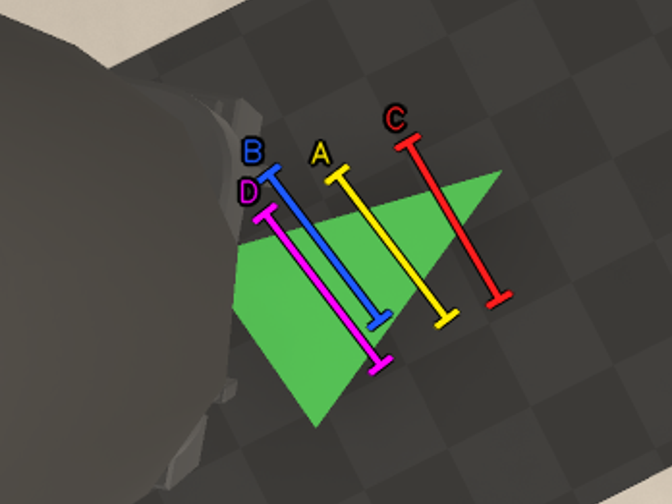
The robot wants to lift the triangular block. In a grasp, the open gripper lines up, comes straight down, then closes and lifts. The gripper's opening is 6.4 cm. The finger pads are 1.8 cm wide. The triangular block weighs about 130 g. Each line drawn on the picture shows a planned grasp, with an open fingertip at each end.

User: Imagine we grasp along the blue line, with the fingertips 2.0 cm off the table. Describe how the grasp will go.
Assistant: A finger hits the triangular block on the way in.
